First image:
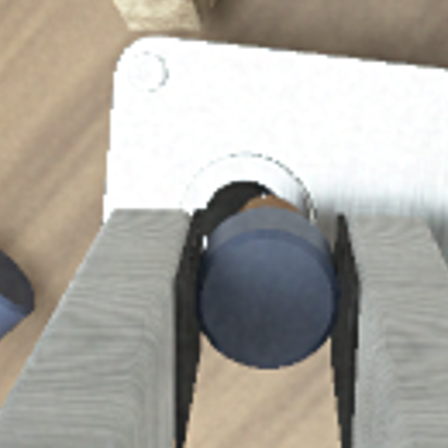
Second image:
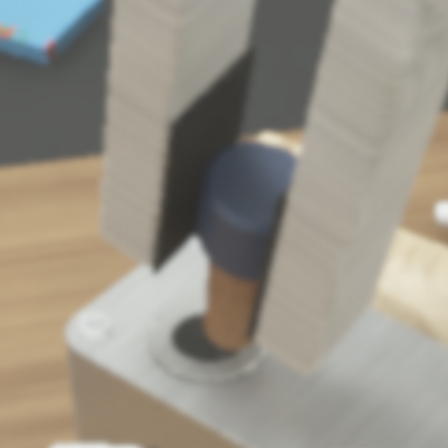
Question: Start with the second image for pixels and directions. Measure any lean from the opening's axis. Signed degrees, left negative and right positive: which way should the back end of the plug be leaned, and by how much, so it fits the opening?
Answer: -7°

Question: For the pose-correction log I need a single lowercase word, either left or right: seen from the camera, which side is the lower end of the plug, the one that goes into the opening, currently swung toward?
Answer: left

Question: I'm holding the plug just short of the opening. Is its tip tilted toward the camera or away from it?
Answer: Away from the camera.

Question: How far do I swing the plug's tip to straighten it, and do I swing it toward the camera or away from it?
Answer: 14°, toward the camera

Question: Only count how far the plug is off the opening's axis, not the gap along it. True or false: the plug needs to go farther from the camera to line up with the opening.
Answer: True

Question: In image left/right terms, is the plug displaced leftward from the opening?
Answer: No
